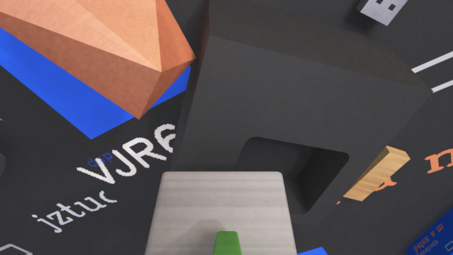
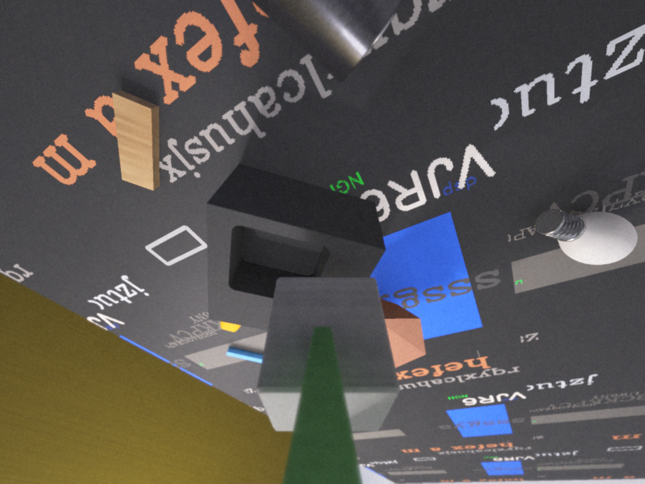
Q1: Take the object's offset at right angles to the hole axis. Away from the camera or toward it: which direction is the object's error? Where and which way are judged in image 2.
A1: Away from the camera.

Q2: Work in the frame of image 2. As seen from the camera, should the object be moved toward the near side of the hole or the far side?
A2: near

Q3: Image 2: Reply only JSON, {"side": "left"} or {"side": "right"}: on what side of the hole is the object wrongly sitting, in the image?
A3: {"side": "right"}

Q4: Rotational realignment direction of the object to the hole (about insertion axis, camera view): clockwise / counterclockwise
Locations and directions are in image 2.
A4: clockwise

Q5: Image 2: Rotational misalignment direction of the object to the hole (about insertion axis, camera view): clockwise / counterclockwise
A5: counterclockwise

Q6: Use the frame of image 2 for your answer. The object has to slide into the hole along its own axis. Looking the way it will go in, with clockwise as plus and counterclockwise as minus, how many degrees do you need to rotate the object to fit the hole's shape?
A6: +16°

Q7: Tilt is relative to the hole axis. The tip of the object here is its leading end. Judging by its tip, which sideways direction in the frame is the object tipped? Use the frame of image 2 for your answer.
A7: Left
